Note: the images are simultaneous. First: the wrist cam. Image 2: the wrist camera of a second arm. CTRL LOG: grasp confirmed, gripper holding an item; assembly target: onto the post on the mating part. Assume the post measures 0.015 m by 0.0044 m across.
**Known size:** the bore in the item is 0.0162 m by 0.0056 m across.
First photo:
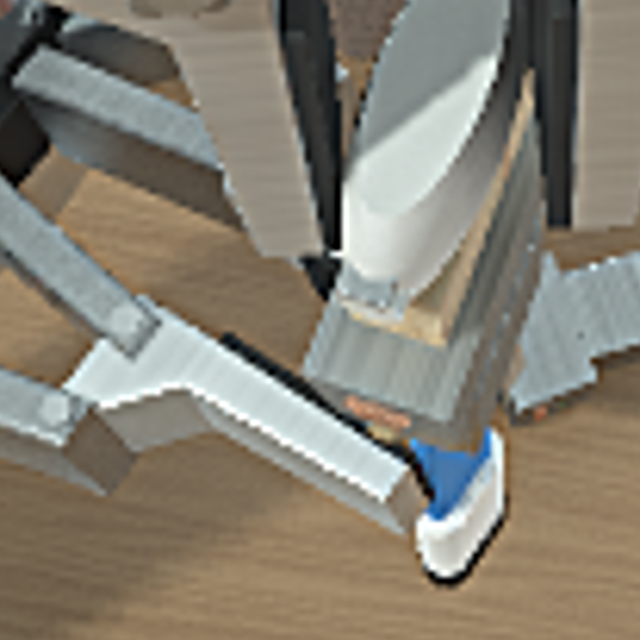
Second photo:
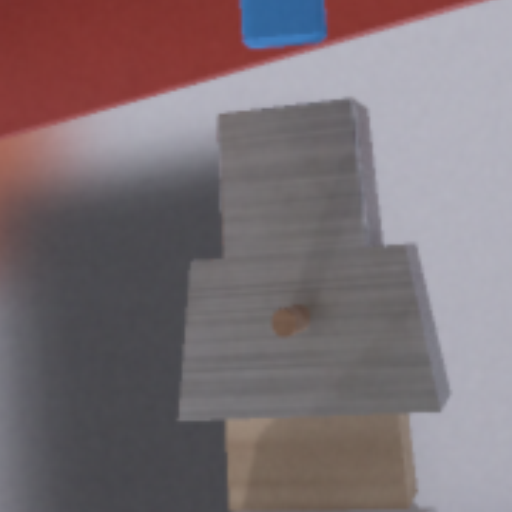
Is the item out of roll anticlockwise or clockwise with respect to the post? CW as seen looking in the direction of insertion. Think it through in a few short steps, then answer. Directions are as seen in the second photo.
Across its leading end, its midline runs from (228, 118) to (361, 102)
Matched to the post, that would run from (224, 116) to (362, 105)
So it's rolled about 15° anticlockwise
So: Anticlockwise
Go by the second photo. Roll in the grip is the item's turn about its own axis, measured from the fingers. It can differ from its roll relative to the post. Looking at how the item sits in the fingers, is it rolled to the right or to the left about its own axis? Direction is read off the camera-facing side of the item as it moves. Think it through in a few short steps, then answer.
Across its leading end, its midline runs from (228, 118) to (361, 102)
Square in the fingers, that would run from (243, 121) to (349, 99)
So it's rolled about 24° to the right
So: Right
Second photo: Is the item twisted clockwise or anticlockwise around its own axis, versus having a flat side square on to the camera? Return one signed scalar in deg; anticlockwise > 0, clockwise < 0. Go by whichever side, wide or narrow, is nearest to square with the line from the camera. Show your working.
Across its leading end, its midline runs from (228, 118) to (361, 102)
Square to the camera, that would run from (224, 116) to (362, 105)
So it's rolled about 15° anticlockwise
So: 15
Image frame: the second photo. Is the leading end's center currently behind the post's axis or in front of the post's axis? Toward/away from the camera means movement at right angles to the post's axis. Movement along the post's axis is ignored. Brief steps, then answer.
The second photo: leading end at (293, 110), post at (285, 44)
The first photo: leading end at (458, 343), post at (445, 365)
Let g be the gap along the axis, d the offset away from the second photo's camera, and s the offset to the right in the second photo
s ≈ 0.6 mm
In the second photo it looks 11.3 mm out along the axis: 0.98 g + 0.22 d = 11.3
In the first photo it looks 1.8 mm across the axis (right is positive): 0.76 d + 0.65 s = 1.8
Solving: g = 11.1 mm, d = 1.9 mm
So: Behind
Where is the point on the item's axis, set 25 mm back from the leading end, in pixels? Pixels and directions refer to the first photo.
(451, 273)
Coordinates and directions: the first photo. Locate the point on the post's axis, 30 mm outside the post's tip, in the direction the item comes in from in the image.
(436, 287)
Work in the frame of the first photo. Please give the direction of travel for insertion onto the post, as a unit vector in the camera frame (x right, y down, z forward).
[0.00, 0.38, 0.93]
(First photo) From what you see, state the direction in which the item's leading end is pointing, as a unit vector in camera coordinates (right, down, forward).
[0.00, 0.38, 0.93]
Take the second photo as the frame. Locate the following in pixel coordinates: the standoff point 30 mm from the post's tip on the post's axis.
(299, 227)
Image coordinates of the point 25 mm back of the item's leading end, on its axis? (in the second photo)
(306, 269)
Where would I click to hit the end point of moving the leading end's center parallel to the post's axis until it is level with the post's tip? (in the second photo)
(288, 46)
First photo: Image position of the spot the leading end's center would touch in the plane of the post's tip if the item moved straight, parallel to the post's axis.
(460, 370)
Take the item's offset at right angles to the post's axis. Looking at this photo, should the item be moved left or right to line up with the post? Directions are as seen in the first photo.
It should be moved left.
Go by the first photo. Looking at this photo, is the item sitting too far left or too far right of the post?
It's sitting too far right.
